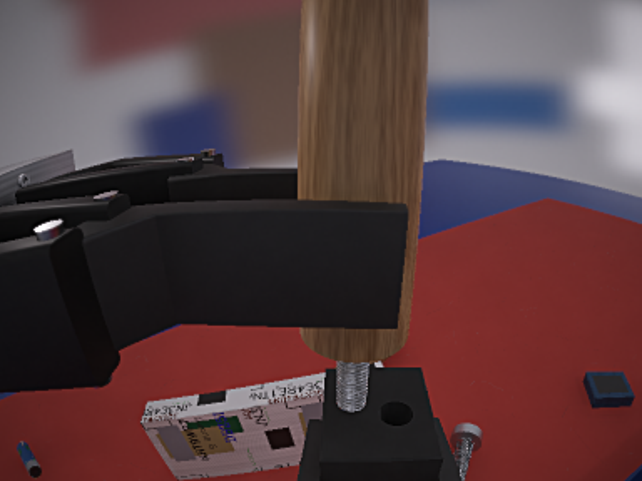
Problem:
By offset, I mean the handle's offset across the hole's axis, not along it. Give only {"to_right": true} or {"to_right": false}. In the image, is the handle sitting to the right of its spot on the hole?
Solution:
{"to_right": false}

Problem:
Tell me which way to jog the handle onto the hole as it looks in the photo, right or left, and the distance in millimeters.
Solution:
Right, 12.2 millimeters

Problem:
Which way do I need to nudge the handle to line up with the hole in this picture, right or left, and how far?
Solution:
Right, 12.2 mm
